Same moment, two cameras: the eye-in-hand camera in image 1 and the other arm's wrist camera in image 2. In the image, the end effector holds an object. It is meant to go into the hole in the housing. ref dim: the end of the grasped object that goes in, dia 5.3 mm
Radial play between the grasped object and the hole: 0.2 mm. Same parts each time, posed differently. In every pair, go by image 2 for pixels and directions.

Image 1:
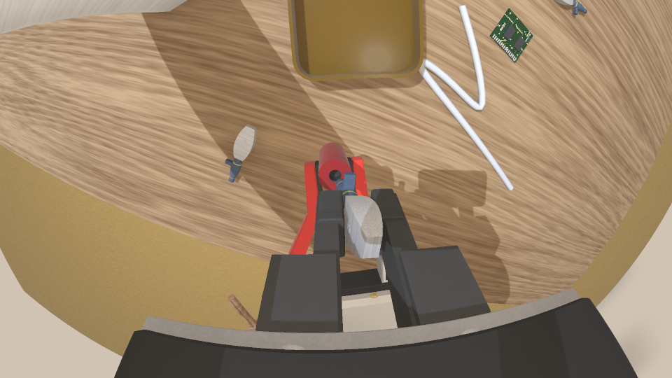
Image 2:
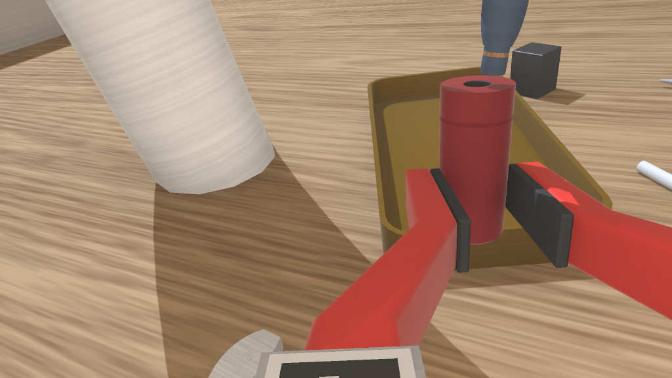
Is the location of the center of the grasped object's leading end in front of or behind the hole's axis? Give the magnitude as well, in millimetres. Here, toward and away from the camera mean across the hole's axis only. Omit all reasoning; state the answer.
in front, 2 mm

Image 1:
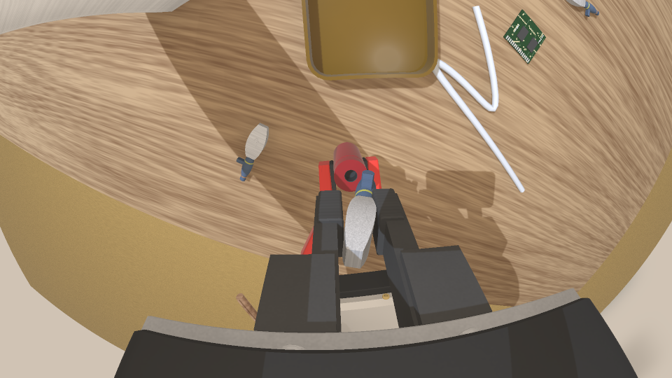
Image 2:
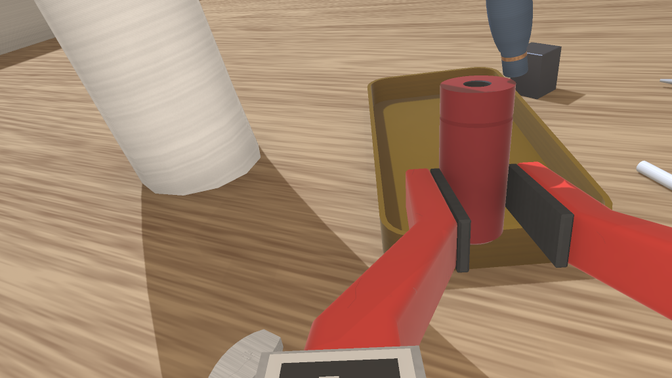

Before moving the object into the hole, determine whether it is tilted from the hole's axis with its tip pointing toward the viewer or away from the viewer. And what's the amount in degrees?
away, 11 degrees
